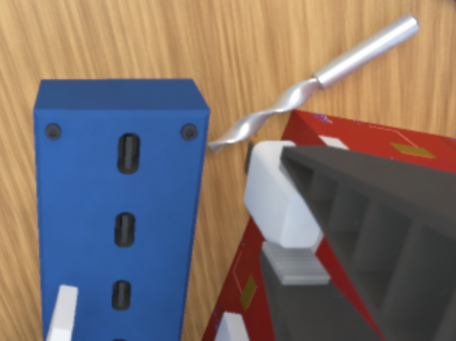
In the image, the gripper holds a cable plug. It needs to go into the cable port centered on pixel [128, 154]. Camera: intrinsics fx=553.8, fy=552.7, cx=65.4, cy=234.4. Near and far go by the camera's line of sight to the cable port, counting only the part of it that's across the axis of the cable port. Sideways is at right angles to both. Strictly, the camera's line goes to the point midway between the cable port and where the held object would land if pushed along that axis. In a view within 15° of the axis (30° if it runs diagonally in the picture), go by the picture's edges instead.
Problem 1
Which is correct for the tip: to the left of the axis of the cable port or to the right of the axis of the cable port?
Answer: Right
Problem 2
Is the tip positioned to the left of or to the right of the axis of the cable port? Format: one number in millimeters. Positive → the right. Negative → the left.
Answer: +31.0
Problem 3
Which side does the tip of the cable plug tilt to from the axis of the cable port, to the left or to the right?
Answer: Left
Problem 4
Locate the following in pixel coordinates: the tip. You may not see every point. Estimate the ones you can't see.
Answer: (255, 157)
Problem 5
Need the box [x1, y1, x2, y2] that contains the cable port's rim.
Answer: [117, 132, 140, 174]
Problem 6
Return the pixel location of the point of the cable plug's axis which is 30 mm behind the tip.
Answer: (295, 210)
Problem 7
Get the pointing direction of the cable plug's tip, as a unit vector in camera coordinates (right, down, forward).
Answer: [0.00, -0.52, 0.86]
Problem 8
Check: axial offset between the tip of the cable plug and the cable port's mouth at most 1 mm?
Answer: No
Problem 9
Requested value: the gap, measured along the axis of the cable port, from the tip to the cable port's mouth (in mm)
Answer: 3.3 mm
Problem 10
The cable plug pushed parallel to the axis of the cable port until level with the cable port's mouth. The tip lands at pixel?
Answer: (252, 152)
